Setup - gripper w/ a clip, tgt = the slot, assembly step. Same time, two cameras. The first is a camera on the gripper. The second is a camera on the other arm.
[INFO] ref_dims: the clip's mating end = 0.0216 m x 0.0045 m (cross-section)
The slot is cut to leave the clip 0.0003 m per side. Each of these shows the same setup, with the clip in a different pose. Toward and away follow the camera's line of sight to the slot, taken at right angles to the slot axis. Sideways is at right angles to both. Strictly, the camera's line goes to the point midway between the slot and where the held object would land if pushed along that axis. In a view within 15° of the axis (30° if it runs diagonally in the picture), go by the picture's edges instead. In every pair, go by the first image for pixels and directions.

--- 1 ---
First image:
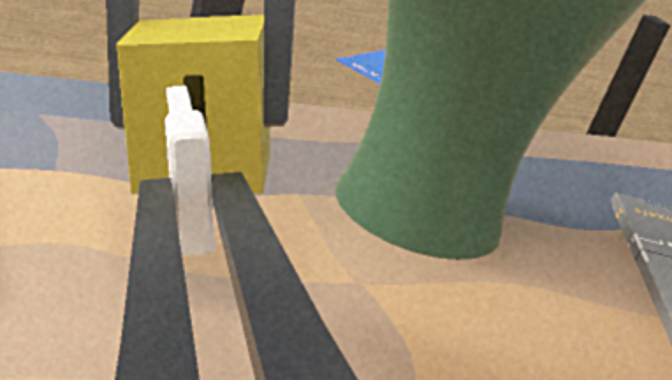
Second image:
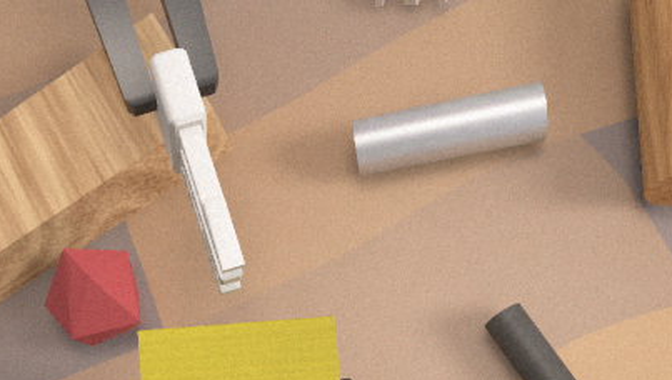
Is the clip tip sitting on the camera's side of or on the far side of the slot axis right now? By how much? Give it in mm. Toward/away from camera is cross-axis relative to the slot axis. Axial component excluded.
0 mm
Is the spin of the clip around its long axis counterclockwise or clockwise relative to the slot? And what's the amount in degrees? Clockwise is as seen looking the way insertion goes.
0°
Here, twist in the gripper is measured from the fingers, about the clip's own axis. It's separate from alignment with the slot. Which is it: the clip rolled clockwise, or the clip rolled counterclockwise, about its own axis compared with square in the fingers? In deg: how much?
0°
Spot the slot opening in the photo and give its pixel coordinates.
[196, 118]
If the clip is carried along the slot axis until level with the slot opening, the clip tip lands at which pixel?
[186, 111]
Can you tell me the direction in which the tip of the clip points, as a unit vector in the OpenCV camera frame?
[-0.02, -0.37, 0.93]

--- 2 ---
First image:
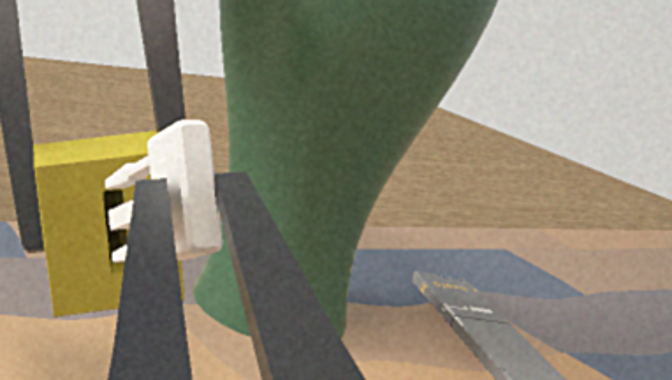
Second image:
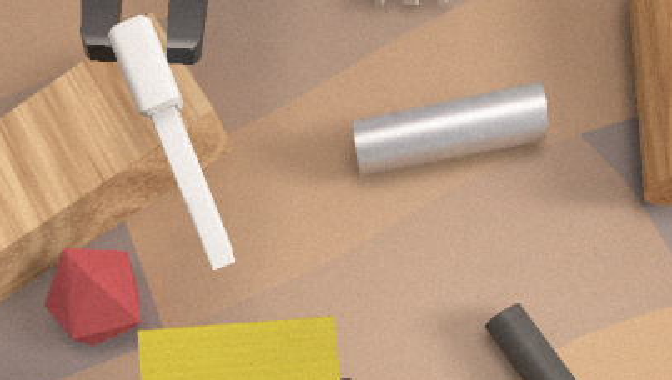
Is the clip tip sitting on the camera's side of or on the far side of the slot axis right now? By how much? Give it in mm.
7 mm to the camera's side
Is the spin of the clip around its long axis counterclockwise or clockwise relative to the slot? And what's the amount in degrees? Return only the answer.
6° clockwise
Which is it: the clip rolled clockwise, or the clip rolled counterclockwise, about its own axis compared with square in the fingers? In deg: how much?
1° counterclockwise
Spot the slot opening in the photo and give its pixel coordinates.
[116, 231]
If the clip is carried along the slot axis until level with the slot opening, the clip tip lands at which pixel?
[112, 204]
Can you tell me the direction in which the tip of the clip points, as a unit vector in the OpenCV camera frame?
[-0.39, 0.19, 0.90]

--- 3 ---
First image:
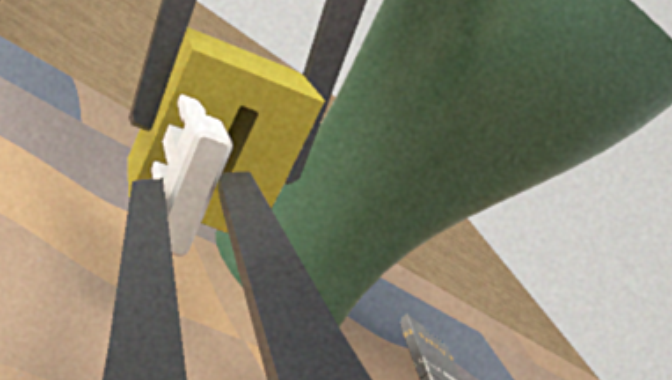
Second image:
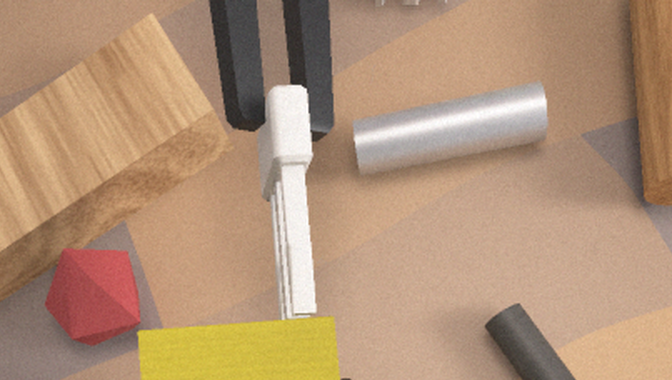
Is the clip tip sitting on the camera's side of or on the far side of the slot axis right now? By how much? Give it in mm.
9 mm to the camera's side
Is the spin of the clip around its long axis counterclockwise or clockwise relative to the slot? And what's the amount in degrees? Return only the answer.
2° counterclockwise
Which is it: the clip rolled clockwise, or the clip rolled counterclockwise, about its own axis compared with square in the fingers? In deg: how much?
25° clockwise
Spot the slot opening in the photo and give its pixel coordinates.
[231, 149]
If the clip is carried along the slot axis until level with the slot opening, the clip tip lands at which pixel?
[174, 131]
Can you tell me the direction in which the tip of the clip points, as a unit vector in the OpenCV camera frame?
[-0.04, -0.32, 0.95]

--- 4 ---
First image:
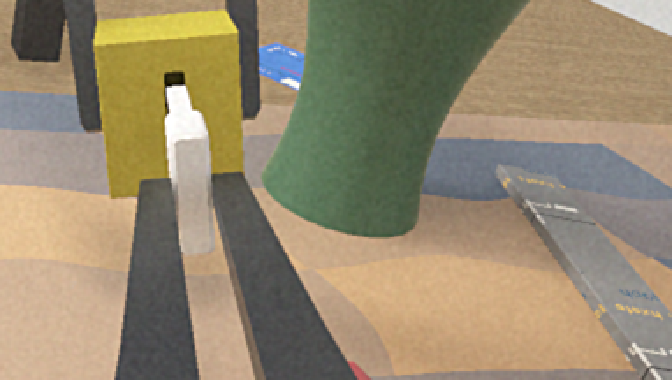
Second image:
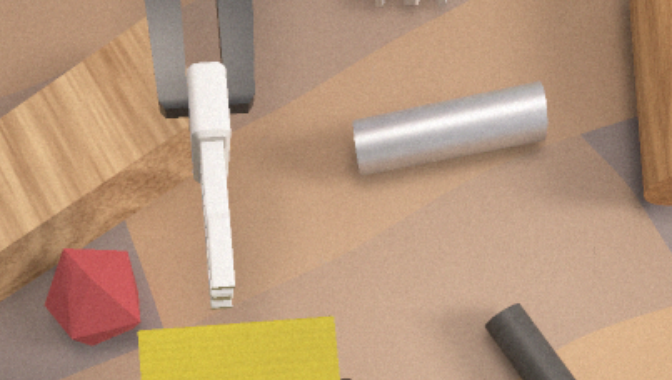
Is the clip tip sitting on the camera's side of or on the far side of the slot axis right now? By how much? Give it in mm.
0 mm
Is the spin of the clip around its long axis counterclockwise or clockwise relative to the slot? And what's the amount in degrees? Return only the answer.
0°
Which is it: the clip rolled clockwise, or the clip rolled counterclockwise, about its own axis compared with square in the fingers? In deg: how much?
0°
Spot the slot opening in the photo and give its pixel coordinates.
[177, 115]
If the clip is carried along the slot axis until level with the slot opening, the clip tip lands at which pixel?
[177, 115]
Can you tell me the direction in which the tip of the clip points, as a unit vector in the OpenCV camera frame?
[-0.02, -0.37, 0.93]

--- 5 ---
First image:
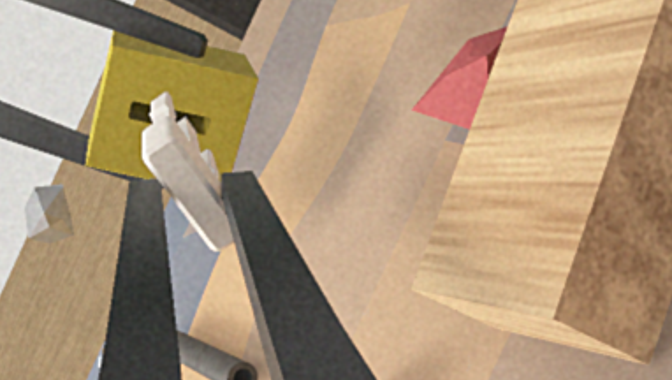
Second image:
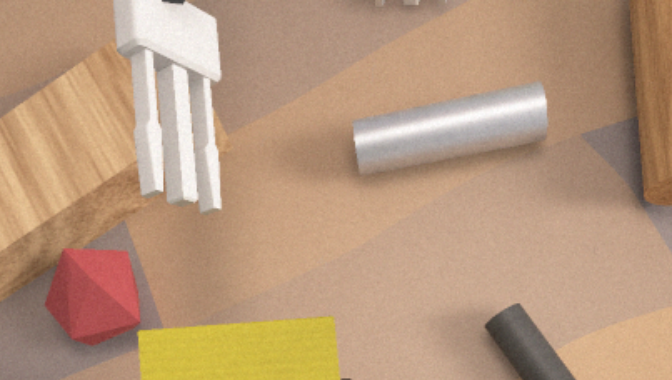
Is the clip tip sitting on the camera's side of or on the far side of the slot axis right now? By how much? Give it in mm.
6 mm to the camera's side
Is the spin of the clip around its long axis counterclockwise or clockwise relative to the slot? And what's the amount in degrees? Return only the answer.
41° clockwise
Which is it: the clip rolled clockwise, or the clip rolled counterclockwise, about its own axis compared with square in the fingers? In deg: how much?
31° counterclockwise
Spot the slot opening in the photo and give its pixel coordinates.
[169, 118]
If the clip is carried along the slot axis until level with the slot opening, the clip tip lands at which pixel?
[176, 96]
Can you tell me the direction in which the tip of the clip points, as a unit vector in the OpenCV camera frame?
[-0.01, -0.35, 0.94]

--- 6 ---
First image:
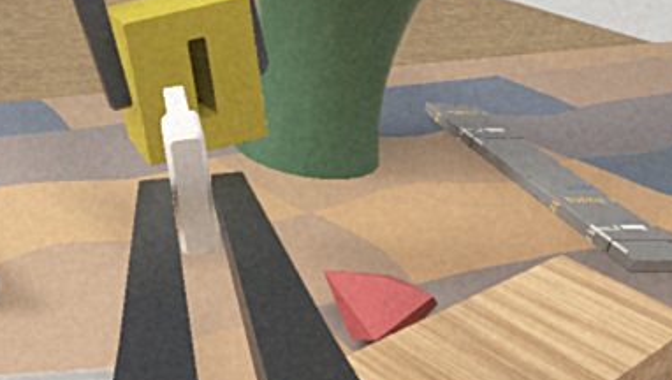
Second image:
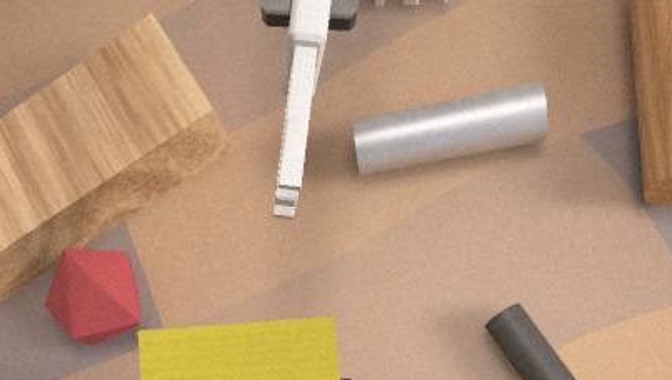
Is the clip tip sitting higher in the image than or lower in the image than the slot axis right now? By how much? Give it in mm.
5 mm lower
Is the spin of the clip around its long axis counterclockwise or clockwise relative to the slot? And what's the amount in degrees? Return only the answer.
1° clockwise
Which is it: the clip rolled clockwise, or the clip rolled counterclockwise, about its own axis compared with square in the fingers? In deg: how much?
5° counterclockwise
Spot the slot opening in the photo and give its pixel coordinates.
[202, 78]
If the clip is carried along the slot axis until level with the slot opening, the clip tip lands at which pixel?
[151, 98]
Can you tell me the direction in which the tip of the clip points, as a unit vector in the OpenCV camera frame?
[-0.02, -0.37, 0.93]
